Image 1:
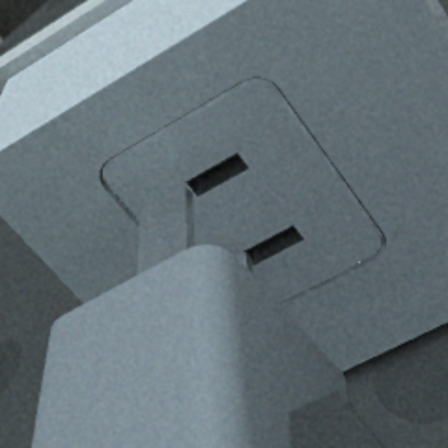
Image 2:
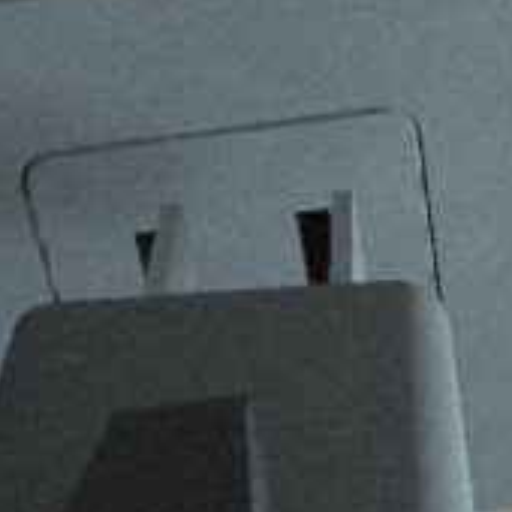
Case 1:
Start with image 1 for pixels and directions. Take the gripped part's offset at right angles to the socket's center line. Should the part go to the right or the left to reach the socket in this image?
The right
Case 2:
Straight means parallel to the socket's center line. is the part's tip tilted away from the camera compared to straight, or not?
no
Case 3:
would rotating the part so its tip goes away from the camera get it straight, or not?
yes
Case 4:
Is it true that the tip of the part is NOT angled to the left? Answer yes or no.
no
